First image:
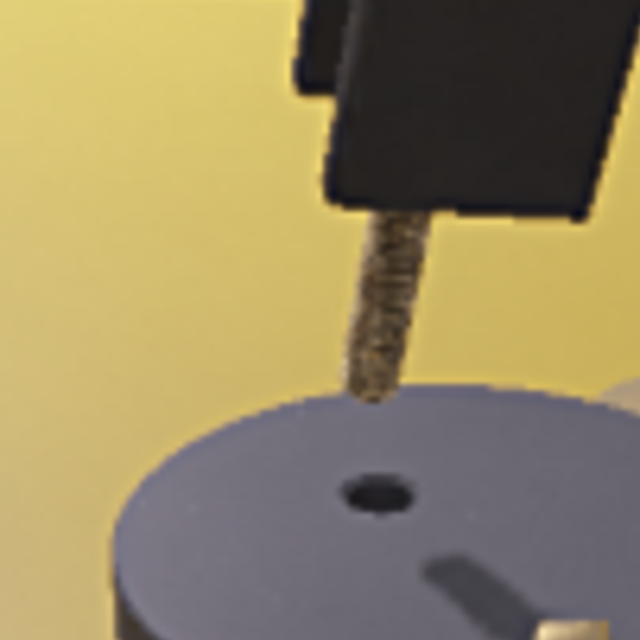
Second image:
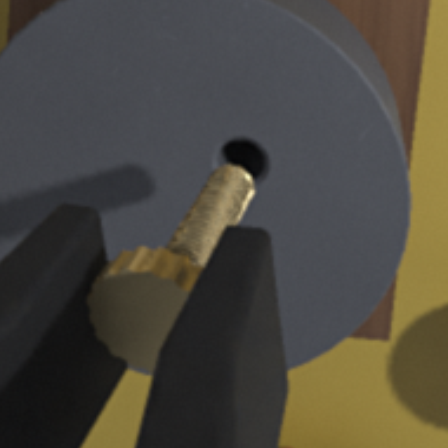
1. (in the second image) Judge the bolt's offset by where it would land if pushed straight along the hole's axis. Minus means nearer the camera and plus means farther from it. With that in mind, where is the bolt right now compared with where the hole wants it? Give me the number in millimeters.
-1.3 mm

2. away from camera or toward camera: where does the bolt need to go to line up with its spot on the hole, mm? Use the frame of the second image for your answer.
away from camera, 1.3 mm

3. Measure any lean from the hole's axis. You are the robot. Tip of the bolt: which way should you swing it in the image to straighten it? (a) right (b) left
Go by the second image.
b

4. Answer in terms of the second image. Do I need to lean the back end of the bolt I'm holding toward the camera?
Yes.
